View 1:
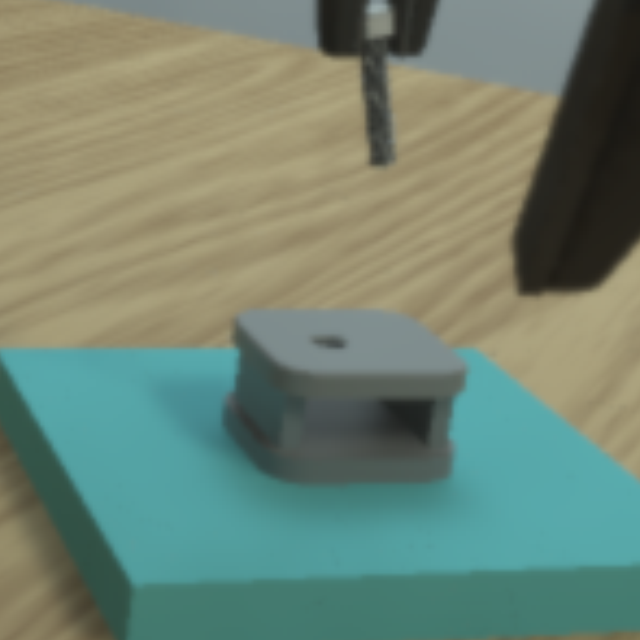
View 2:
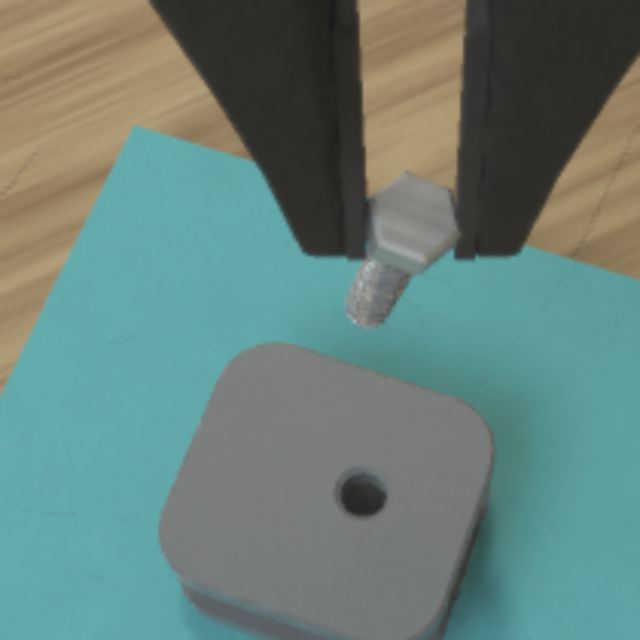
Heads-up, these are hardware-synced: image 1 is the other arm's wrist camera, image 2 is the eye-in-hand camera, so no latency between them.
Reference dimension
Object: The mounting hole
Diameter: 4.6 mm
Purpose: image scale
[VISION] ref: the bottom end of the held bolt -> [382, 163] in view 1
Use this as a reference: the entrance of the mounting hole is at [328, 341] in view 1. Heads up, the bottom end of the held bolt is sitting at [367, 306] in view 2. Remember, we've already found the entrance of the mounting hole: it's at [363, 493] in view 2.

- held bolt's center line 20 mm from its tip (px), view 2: [412, 221]

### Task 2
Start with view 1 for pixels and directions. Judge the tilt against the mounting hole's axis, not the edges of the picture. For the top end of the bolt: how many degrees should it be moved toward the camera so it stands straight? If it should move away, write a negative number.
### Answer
-2°

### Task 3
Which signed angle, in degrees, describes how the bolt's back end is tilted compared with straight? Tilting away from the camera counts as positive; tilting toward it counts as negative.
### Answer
-2°
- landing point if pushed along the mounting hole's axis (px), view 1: [356, 358]
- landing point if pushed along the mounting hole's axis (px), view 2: [374, 425]

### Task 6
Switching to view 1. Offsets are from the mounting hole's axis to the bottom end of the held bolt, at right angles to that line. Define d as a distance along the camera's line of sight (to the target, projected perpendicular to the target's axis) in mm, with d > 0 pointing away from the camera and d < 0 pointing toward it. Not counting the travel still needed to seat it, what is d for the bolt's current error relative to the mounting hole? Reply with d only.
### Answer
-6

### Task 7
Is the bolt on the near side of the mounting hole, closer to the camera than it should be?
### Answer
Yes
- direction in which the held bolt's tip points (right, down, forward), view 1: [0.11, 0.96, 0.26]
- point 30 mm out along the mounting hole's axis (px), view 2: [353, 376]

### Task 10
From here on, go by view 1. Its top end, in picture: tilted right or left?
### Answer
left
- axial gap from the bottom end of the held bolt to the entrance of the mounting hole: 2.8 cm
